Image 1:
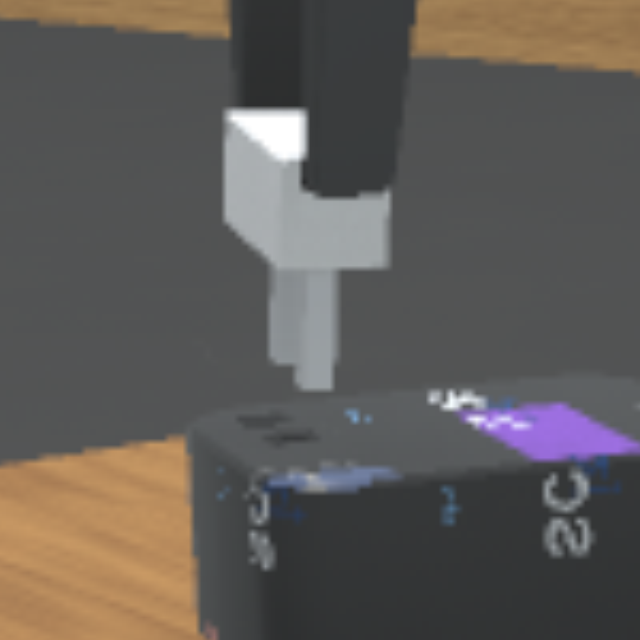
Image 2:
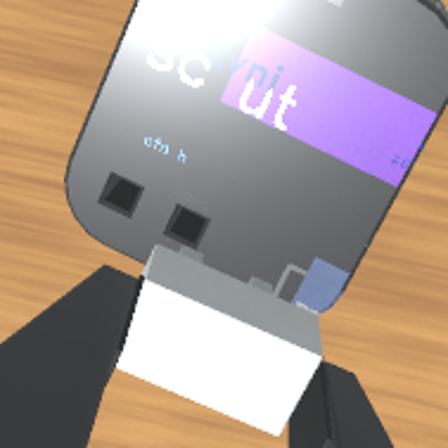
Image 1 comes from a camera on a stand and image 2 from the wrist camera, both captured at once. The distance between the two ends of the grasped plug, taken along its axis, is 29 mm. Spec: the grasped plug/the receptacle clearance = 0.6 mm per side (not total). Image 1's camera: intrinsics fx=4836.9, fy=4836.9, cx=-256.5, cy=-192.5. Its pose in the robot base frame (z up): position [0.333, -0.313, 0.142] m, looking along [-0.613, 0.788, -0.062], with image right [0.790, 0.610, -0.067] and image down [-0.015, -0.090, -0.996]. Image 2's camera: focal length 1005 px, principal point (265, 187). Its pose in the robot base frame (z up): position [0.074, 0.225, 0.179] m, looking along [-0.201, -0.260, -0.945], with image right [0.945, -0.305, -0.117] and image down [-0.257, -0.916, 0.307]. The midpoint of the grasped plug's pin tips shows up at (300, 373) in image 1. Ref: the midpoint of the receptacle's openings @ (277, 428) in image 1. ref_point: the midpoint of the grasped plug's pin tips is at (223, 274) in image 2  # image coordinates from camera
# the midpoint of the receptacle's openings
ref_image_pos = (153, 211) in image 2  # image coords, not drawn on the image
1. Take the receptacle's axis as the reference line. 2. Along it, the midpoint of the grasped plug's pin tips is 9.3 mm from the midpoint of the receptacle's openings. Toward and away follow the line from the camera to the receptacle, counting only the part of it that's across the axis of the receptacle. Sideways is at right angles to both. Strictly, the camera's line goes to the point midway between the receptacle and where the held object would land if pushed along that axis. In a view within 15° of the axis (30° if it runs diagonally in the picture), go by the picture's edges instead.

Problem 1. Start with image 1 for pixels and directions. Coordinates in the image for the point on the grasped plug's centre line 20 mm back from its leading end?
(304, 208)
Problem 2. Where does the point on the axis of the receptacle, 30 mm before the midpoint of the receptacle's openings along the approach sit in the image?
(262, 184)
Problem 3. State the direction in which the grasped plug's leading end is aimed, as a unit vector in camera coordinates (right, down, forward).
[-0.01, 0.99, 0.15]
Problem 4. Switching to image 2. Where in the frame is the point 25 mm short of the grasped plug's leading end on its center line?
(215, 347)
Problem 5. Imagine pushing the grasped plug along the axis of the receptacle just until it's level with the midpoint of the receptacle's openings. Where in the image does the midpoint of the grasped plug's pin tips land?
(231, 252)
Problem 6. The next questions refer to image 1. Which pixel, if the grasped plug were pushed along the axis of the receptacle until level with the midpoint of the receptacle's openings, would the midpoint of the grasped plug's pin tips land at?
(305, 450)
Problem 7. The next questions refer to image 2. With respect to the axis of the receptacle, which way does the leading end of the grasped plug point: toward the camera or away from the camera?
away
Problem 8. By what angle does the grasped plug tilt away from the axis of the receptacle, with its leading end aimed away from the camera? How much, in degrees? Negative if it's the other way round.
+3
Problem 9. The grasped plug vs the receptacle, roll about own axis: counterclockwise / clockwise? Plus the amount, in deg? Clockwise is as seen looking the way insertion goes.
clockwise, 1°
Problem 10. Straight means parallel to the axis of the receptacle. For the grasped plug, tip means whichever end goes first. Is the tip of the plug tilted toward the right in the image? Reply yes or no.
no
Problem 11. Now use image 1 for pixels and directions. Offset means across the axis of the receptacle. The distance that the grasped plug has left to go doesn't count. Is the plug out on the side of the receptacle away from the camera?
No
